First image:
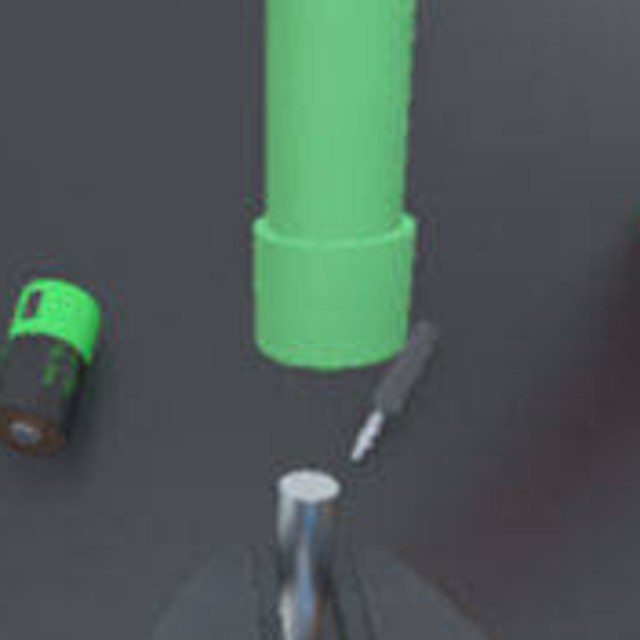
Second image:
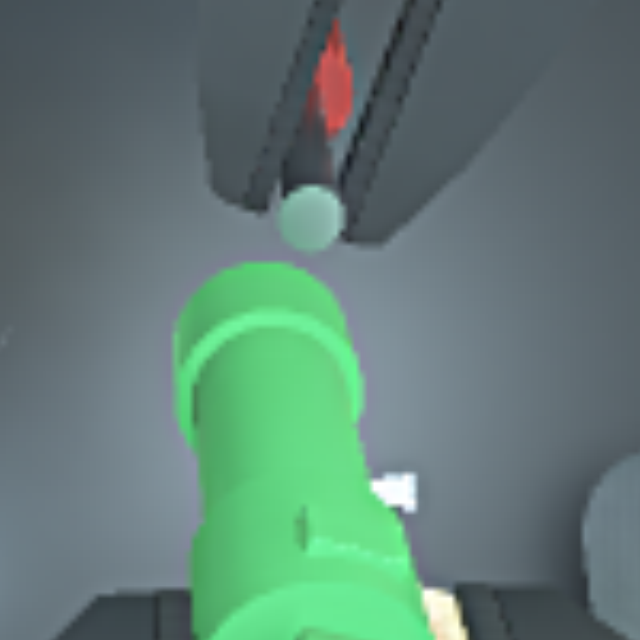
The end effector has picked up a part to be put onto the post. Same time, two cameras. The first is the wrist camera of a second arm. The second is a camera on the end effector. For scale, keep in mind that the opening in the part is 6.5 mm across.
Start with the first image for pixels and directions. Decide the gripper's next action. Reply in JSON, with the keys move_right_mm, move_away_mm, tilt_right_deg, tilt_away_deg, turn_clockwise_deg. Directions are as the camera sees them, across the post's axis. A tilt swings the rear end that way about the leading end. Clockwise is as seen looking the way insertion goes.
{"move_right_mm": -1.0, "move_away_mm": -8.8, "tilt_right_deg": 3, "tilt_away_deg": 1, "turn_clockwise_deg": 0}
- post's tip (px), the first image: [308, 486]
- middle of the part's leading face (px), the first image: [330, 341]
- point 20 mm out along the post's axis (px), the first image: [323, 296]
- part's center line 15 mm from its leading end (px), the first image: [334, 189]
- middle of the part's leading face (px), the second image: [259, 345]
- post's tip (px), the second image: [311, 219]
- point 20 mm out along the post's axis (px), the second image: [320, 293]
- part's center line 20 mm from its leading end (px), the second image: [276, 442]
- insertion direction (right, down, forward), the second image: [0.05, -0.56, 0.83]
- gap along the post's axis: 12.6 mm
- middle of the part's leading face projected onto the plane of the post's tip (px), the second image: [258, 296]
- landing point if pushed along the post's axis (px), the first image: [321, 449]
